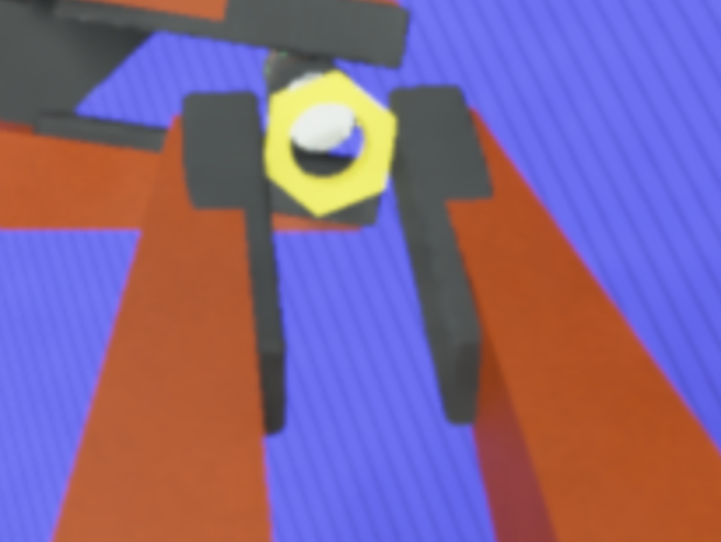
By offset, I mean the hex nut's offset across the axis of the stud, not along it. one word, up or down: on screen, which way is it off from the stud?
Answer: down
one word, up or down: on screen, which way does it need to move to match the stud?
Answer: up
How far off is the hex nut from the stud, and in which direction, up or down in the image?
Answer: 1.4 mm down
